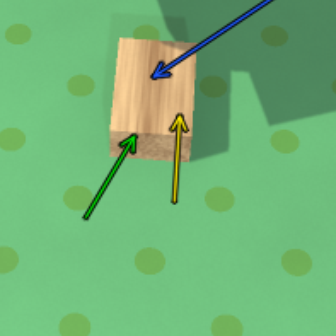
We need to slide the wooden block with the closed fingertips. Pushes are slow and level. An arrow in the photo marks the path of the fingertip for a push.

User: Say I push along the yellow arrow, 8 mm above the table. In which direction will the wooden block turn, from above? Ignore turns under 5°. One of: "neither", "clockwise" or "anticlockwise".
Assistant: anticlockwise
